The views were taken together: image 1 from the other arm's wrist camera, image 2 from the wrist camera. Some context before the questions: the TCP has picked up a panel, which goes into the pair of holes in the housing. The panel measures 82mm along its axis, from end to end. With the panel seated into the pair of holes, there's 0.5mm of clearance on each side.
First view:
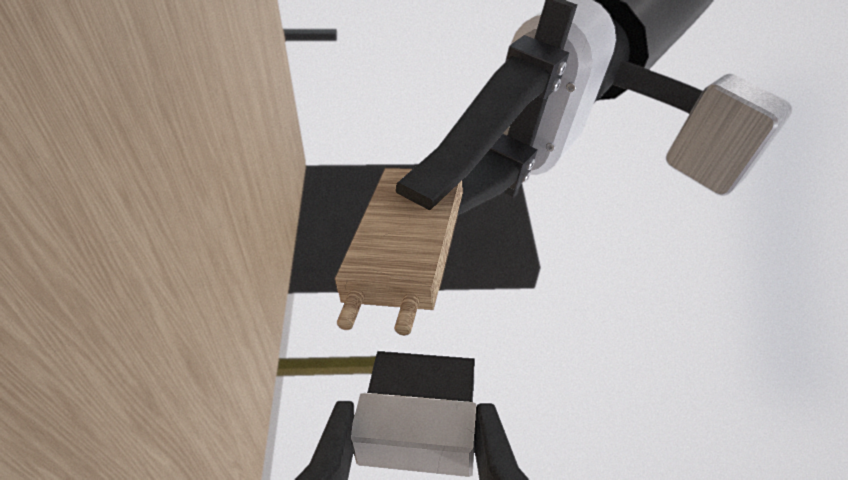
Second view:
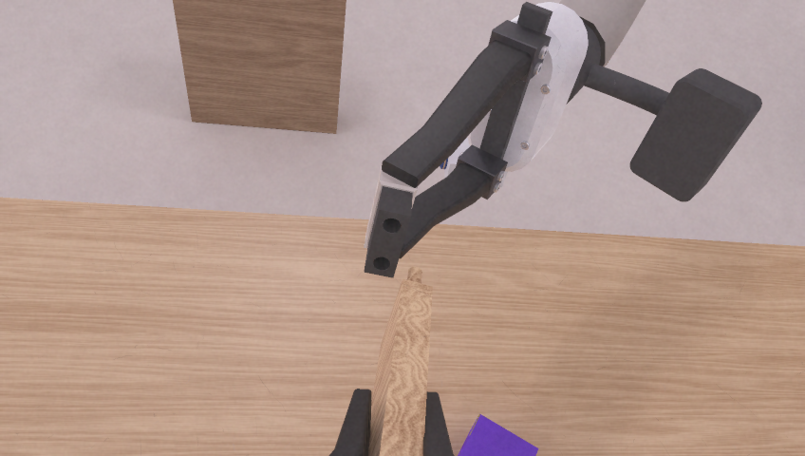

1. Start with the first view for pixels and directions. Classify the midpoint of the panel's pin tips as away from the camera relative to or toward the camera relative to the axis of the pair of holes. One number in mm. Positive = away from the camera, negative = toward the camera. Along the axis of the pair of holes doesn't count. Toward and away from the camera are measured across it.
-9

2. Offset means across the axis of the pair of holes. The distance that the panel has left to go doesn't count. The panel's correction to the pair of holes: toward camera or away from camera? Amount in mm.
Away from camera, 9 mm.

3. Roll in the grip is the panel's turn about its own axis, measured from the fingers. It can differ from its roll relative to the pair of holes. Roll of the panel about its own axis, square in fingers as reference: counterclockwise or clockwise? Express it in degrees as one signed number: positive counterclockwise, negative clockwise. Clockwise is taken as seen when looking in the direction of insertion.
-13

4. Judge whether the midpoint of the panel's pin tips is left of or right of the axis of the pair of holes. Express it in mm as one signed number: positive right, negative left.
-18

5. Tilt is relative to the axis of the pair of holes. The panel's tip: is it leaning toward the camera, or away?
toward

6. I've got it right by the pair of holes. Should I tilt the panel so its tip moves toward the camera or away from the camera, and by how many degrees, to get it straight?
Tip away from the camera, 2°

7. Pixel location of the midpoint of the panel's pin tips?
(372,328)

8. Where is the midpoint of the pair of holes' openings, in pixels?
(426,366)

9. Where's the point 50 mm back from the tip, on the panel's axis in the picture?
(407,227)

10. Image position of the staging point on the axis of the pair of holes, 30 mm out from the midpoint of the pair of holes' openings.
(437,294)

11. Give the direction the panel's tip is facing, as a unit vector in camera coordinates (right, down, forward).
[-0.19, 0.61, -0.77]

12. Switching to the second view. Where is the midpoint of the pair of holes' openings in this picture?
(386,245)

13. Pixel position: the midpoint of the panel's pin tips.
(408,289)

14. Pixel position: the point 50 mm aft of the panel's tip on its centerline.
(396,395)

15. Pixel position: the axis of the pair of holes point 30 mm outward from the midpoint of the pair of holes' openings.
(379,303)

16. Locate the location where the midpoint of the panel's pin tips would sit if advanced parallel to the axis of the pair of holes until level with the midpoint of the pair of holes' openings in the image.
(409,283)

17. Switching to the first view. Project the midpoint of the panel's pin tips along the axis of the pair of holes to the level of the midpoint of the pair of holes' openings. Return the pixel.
(370,336)

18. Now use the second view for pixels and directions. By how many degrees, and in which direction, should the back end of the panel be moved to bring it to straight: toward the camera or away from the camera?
3°, away from the camera

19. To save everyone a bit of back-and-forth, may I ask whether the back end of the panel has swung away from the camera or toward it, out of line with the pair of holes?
Toward
